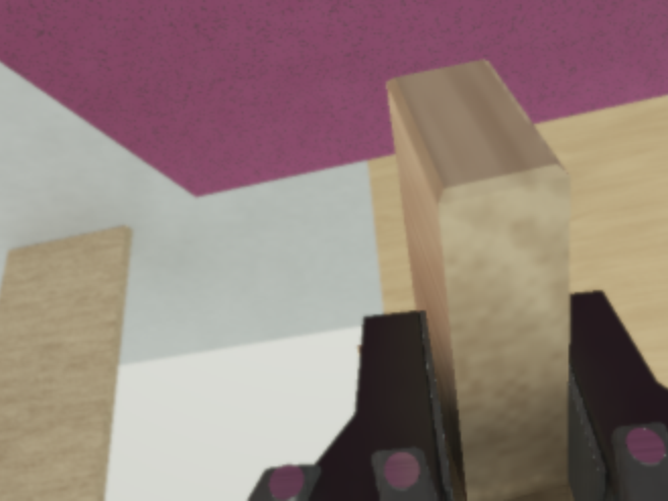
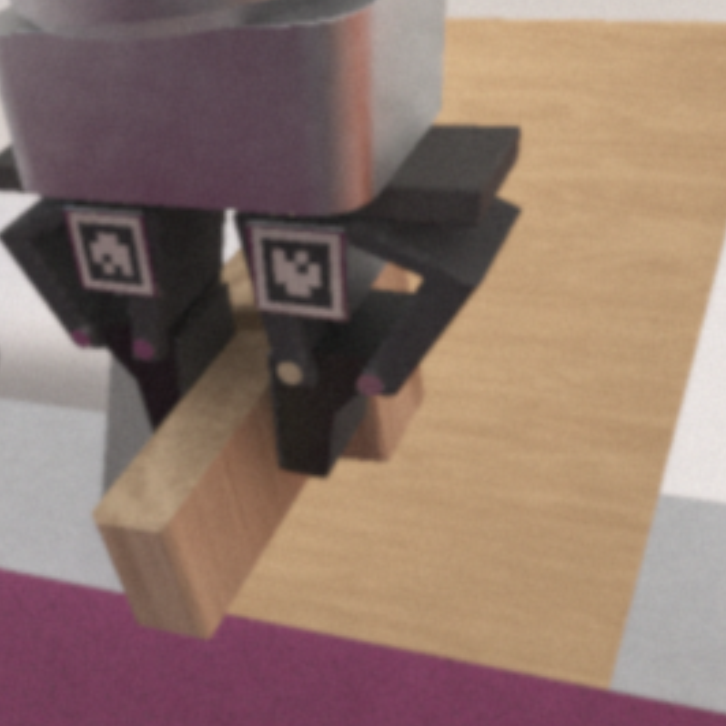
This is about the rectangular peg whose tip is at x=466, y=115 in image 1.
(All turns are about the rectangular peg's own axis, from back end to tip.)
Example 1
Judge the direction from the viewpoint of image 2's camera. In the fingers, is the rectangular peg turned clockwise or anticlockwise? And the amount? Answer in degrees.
8° anticlockwise
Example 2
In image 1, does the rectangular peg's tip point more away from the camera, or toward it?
toward
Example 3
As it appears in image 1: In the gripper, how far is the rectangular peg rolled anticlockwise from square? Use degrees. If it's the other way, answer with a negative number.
8
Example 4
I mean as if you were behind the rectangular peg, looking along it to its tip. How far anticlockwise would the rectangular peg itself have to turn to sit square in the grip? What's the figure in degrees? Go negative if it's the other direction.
8
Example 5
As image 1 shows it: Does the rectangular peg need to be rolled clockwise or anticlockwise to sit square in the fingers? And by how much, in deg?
8° clockwise
